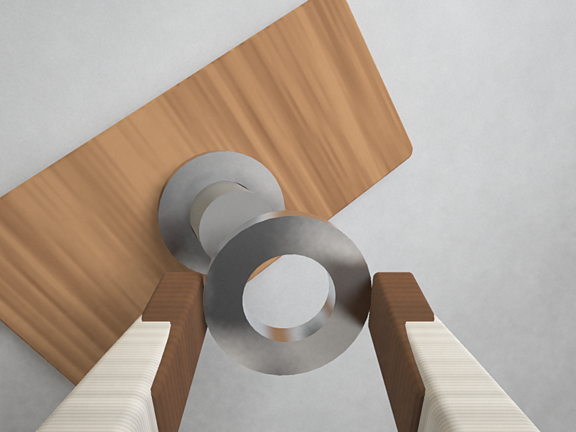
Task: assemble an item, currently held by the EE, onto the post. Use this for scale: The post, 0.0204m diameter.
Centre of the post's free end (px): [238, 229]
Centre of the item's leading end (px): [286, 288]
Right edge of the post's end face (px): [275, 226]
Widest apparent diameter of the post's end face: 79 px
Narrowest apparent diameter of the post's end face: 73 px
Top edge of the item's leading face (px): [285, 210]
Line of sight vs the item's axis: 24°
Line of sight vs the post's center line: 20°
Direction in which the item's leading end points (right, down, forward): [-0.13, -0.21, 0.97]
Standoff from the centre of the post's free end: 15 mm
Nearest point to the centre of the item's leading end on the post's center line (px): [254, 245]
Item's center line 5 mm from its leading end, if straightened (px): [293, 296]
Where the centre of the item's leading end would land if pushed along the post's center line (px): [267, 267]
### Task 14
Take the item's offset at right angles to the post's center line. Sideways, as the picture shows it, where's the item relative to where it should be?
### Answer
Too far right
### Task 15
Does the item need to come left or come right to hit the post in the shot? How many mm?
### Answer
Left, 8 mm
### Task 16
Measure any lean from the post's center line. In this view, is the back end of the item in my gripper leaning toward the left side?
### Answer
Yes
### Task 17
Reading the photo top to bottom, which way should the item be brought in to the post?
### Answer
Toward the top
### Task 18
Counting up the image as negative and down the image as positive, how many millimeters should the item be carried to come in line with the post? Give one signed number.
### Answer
-12 mm
